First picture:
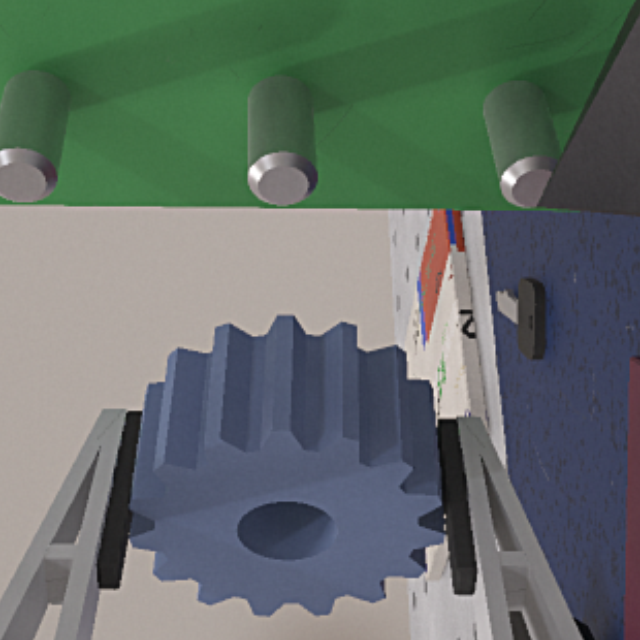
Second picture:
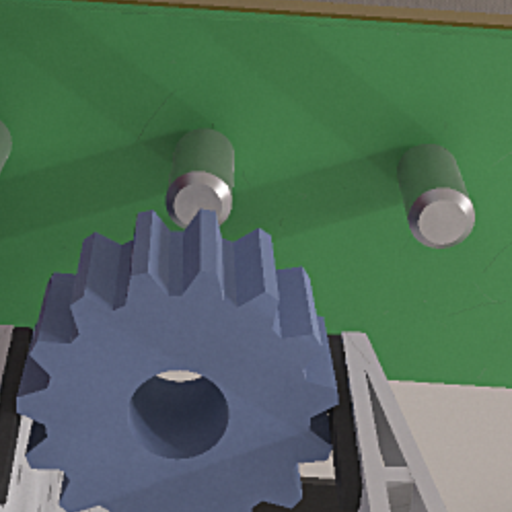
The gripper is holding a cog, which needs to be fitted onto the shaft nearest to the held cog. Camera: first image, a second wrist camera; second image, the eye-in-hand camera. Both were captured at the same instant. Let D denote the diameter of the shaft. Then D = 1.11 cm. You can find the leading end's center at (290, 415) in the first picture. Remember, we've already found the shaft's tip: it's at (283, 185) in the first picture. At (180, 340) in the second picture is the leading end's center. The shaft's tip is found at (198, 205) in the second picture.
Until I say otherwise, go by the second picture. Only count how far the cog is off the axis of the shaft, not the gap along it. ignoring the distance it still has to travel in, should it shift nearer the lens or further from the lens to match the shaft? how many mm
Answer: further from the lens, 0.8 mm
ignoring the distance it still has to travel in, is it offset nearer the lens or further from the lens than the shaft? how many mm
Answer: nearer the lens, 0.8 mm
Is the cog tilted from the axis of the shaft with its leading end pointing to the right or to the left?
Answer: left
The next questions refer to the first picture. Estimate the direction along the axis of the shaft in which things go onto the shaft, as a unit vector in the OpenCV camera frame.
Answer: [-0.07, -0.64, 0.77]
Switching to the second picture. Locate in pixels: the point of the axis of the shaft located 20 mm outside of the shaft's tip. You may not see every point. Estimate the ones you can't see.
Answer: (191, 259)
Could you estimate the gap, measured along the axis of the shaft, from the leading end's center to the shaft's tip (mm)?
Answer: 45.6 mm
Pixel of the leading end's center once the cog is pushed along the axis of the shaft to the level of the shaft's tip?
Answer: (198, 201)
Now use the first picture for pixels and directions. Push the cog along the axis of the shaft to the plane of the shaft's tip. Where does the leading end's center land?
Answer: (283, 189)
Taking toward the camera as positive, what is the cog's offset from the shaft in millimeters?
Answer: -0.8 mm
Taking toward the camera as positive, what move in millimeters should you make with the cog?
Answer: 0.8 mm
